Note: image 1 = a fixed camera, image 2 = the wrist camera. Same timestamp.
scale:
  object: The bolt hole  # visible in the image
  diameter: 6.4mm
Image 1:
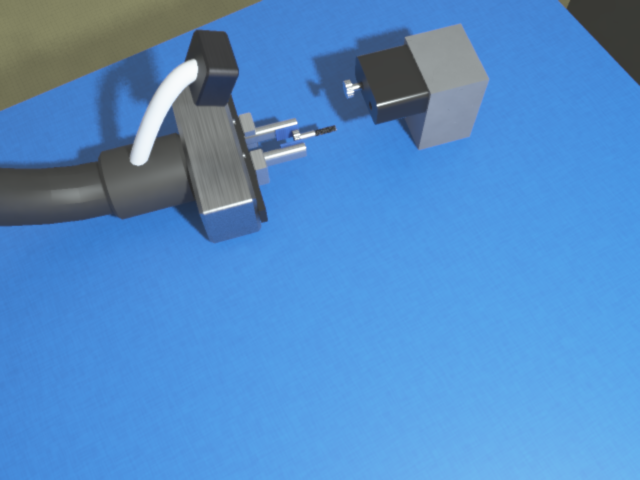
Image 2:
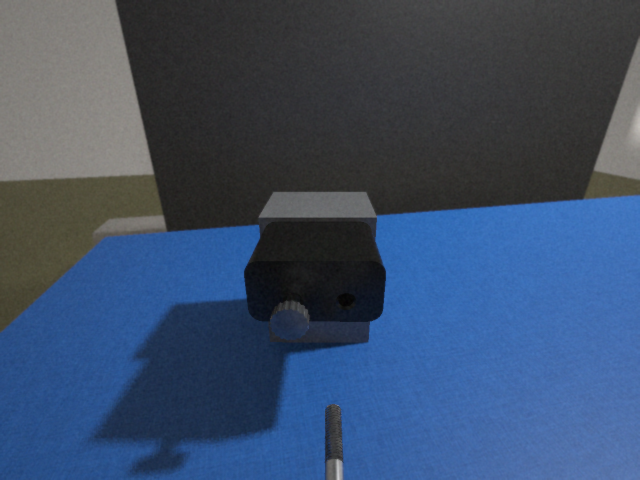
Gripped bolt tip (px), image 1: [335, 128]
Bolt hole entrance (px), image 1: [370, 105]
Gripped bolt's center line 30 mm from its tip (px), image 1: [302, 136]
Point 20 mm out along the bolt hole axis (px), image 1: [347, 111]
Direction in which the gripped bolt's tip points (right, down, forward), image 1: [0.96, -0.27, 0.11]
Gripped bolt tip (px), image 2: [333, 409]
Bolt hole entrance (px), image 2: [346, 301]
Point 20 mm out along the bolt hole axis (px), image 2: [349, 334]
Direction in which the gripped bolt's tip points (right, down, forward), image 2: [0.01, -0.40, 0.92]
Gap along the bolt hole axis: 27.9 mm
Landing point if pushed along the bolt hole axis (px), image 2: [331, 352]
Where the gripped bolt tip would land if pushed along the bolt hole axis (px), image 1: [366, 120]
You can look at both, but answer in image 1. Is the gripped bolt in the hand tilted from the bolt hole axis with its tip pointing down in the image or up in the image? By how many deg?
0°
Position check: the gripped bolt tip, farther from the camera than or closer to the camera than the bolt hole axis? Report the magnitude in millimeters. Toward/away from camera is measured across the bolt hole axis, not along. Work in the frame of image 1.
Farther, 25.8 mm
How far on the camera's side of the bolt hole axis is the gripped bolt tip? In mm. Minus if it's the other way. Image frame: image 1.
-25.8
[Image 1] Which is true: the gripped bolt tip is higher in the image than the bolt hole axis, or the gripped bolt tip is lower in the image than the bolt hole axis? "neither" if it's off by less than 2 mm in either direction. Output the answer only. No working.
Lower
